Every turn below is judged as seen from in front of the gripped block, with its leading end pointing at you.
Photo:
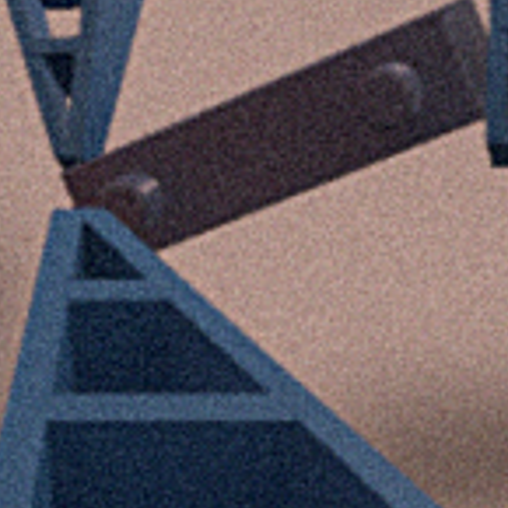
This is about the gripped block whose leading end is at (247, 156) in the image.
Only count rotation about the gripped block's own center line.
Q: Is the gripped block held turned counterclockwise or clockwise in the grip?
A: Counterclockwise
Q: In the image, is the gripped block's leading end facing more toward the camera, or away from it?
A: Toward
